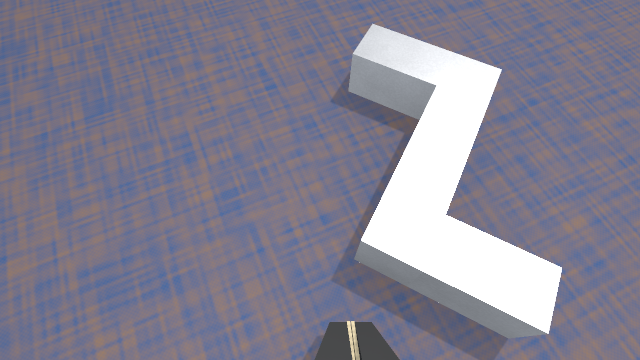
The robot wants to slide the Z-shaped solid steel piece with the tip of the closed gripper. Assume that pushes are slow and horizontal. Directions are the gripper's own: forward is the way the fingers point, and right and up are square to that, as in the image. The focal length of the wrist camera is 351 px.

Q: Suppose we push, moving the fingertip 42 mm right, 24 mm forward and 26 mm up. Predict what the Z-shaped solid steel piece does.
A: It slides, and turns counterclockwise by about 20° (seen from above).
